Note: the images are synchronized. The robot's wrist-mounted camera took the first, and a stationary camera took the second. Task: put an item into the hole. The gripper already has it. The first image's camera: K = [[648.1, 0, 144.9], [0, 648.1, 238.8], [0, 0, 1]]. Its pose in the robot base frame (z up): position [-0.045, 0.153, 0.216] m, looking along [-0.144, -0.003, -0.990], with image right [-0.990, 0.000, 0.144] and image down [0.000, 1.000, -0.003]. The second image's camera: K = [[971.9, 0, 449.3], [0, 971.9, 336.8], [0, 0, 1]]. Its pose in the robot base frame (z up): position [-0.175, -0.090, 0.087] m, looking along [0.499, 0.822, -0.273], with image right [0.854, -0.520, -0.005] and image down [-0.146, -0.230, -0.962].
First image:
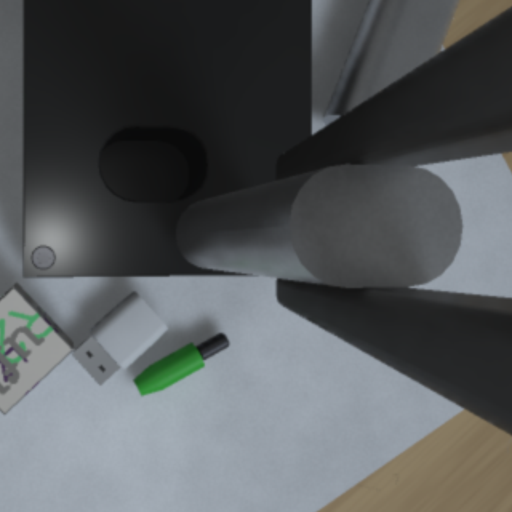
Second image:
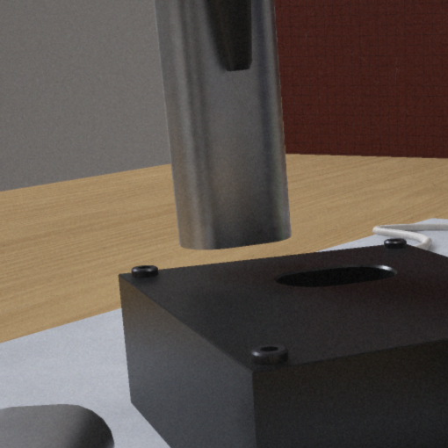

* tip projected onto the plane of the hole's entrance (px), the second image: (238, 269)
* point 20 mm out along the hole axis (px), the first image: (167, 154)
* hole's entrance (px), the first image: (154, 163)
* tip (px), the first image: (227, 234)
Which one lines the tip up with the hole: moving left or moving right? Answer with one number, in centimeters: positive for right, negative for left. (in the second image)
2.5
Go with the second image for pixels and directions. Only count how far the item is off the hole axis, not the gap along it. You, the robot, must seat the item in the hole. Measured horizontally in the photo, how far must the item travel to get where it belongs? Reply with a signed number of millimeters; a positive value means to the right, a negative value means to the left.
+25 mm
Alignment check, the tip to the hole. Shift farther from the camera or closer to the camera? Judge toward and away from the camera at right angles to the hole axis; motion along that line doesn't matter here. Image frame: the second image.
closer
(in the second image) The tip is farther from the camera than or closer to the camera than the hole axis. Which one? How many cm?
farther, 1.2 cm
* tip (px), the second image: (236, 240)
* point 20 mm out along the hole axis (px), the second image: (333, 196)
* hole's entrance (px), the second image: (336, 275)
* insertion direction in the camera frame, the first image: [-0.14, 0.00, 0.99]
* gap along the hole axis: 0.8 cm
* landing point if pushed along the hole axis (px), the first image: (219, 234)
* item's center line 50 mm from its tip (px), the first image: (301, 230)
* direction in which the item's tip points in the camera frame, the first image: [-0.17, 0.01, 0.99]
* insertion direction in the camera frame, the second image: [0.01, 0.96, 0.27]
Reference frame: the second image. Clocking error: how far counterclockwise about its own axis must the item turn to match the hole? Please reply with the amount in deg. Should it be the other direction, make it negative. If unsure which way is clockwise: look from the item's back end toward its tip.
0
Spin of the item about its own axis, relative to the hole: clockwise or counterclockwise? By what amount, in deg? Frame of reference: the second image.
0°
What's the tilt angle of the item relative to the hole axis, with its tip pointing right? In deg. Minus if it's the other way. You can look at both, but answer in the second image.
1
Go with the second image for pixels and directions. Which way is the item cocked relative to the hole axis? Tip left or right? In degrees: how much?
right, 1°
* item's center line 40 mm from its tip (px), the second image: (222, 80)
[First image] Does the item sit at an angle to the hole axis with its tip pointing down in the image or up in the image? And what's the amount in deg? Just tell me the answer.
0°
